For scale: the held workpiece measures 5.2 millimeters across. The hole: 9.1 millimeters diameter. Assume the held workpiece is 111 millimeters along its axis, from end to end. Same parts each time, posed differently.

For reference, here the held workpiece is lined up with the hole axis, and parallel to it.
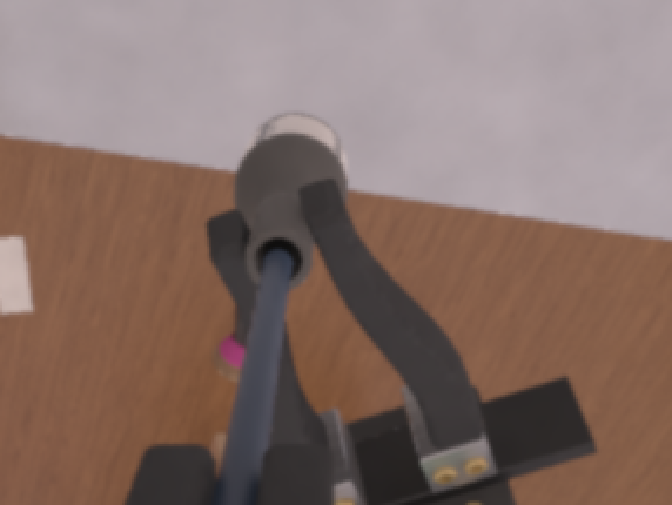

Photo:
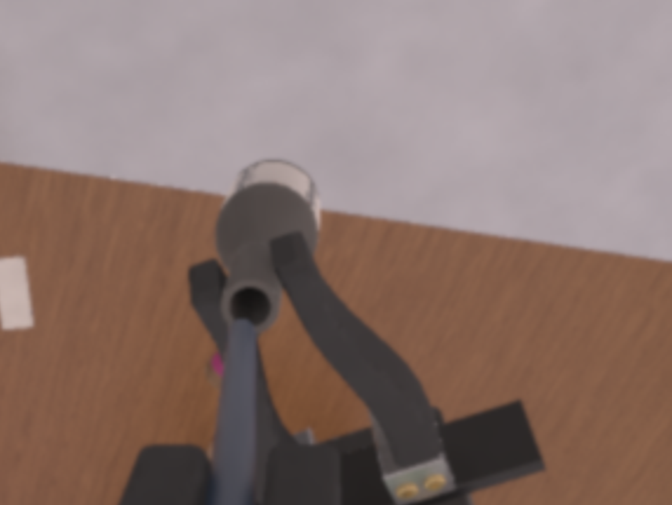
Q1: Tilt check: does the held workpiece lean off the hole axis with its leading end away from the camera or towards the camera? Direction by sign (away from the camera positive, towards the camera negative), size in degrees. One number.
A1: 9.8
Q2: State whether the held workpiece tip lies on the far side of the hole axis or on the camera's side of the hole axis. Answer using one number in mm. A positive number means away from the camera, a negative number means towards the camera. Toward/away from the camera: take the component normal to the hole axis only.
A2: -4
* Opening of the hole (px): (250, 306)

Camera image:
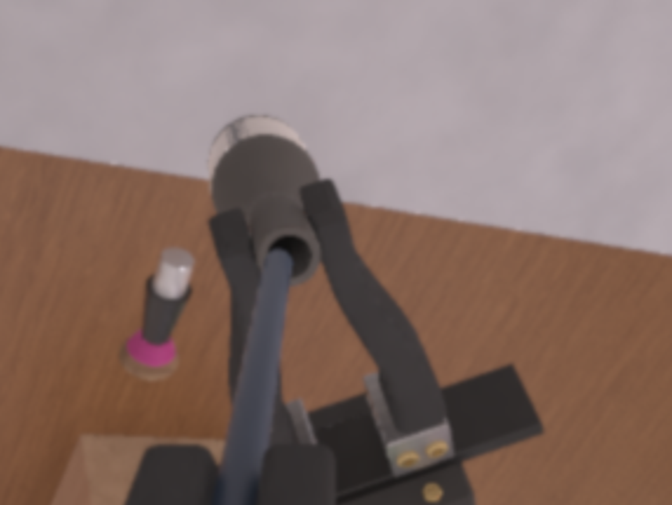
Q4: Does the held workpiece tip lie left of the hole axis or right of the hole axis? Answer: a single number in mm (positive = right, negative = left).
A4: -2
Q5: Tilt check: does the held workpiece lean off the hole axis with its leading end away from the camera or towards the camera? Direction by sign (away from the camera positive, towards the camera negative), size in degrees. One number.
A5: 2.4
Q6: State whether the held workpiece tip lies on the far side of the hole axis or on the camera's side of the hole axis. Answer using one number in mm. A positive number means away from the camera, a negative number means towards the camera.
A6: -3
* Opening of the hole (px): (289, 256)

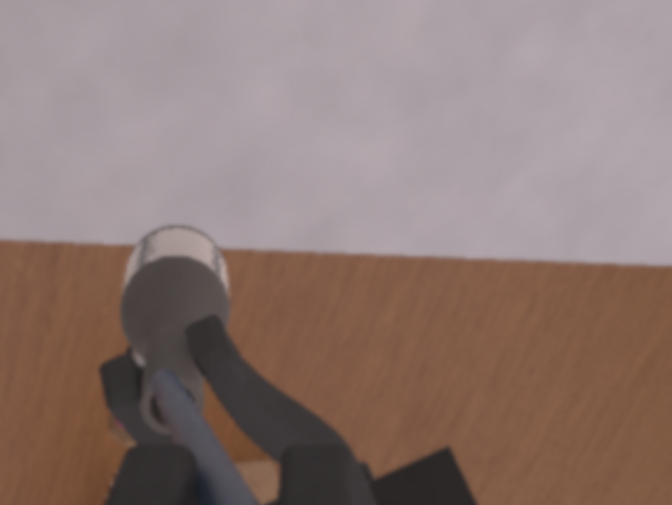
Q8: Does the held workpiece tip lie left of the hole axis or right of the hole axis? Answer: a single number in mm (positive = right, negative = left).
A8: -2
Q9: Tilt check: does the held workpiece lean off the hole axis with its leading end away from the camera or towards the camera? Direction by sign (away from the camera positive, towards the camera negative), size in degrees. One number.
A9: 15.0
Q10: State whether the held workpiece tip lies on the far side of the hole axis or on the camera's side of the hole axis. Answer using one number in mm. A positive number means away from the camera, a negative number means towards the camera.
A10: -10
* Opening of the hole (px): (172, 405)

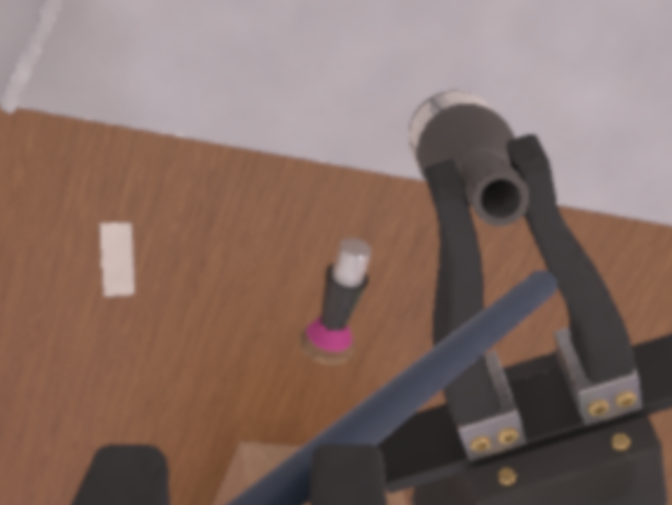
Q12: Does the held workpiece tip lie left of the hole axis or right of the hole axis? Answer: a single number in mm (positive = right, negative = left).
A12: 0
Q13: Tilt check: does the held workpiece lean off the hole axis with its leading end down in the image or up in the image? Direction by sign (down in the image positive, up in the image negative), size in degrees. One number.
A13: -0.7
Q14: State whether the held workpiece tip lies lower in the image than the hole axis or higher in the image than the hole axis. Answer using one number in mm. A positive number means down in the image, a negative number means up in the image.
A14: 5
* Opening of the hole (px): (500, 198)

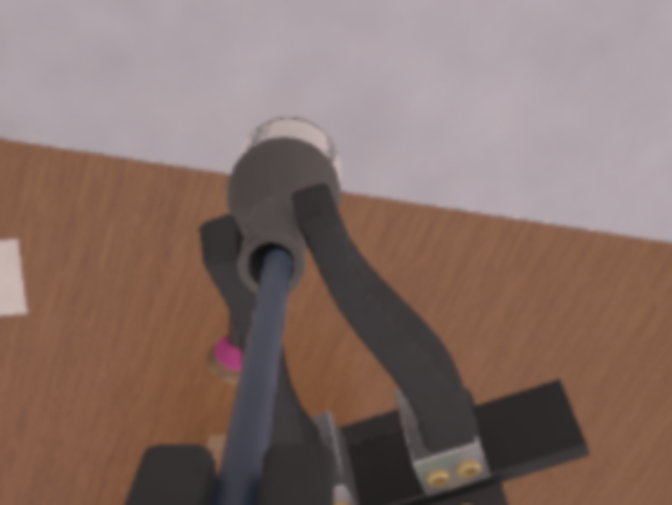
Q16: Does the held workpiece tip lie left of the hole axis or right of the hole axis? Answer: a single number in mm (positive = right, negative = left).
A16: 1
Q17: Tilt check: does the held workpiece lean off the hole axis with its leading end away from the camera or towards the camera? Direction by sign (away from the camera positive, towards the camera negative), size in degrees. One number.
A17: -0.1
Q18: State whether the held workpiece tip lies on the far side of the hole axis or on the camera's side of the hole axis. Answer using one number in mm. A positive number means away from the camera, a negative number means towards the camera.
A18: -1
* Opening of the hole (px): (271, 265)

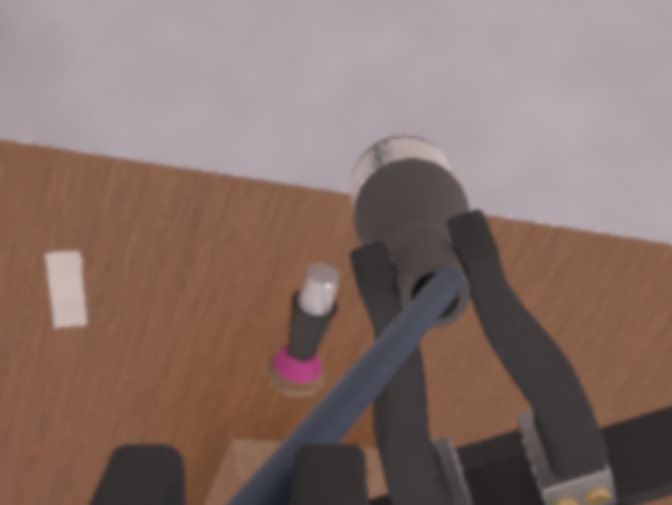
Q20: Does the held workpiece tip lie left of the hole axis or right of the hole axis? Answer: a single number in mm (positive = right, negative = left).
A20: 3
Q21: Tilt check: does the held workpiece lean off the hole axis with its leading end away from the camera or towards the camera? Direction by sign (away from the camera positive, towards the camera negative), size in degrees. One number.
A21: 7.5
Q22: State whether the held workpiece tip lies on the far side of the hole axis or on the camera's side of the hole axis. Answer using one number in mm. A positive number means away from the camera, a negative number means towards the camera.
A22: -2
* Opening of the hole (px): (435, 295)

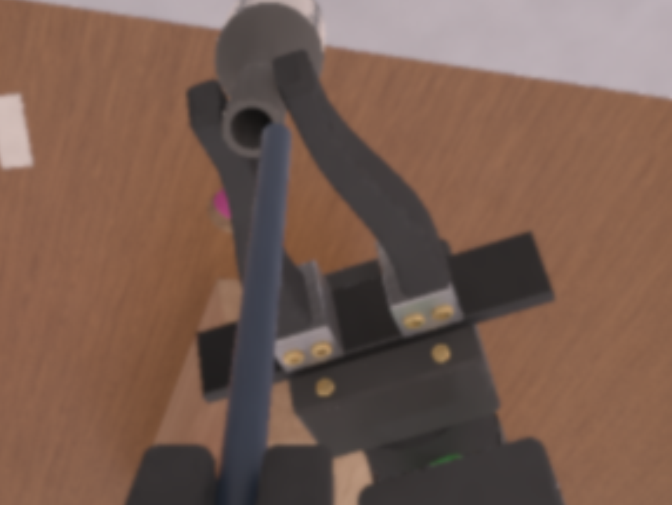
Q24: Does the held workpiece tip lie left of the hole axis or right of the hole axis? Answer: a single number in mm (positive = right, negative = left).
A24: 5
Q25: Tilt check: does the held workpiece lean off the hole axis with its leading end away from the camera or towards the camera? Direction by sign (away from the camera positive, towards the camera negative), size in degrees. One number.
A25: -9.0
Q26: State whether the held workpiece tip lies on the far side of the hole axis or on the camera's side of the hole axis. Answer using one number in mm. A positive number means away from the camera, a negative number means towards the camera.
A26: -8
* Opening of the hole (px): (252, 128)
